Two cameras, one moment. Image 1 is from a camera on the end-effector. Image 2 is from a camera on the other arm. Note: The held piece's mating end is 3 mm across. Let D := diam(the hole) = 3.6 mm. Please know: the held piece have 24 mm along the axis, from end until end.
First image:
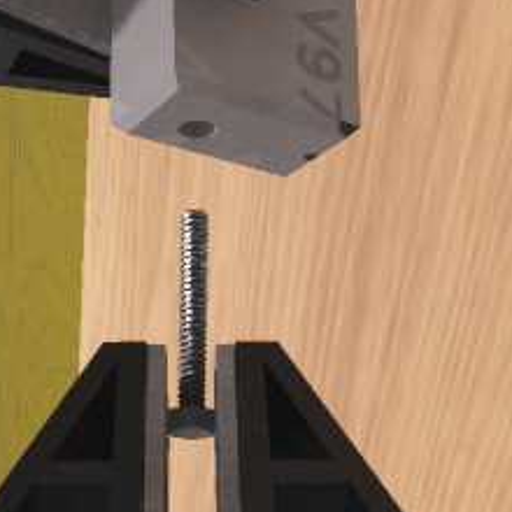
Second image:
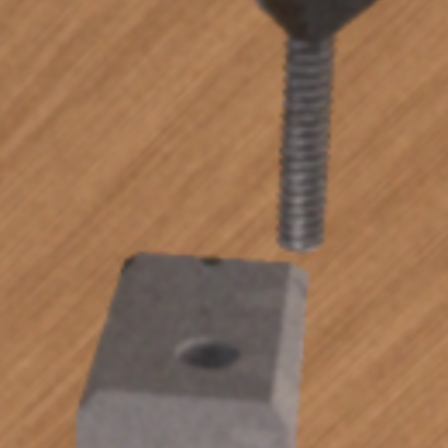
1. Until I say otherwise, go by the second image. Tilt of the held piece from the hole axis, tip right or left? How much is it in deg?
1.0° right

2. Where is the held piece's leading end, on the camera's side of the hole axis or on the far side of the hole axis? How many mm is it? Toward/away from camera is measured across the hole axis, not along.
2.5 mm to the far side

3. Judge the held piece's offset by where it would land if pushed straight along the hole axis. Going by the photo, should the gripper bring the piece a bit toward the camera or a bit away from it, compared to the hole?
A bit toward the camera, 2.5 mm.

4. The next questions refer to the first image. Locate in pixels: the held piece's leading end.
[195, 214]

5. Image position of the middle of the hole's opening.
[197, 130]

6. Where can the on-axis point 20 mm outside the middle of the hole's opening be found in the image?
[199, 320]

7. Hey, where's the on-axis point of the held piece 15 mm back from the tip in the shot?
[192, 351]

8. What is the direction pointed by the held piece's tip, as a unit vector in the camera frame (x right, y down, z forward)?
[0.01, -0.97, 0.23]

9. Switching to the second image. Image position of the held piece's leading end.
[299, 242]

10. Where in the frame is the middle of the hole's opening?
[208, 353]

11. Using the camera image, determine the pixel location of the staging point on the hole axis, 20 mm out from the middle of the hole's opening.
[220, 30]

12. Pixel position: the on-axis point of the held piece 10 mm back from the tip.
[308, 83]

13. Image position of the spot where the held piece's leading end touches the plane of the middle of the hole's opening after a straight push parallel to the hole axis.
[293, 339]

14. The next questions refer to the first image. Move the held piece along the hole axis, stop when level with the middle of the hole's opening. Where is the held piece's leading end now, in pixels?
[194, 156]

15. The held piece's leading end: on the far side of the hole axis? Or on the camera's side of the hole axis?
far side

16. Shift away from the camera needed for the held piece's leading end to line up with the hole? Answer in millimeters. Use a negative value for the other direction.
-5.8
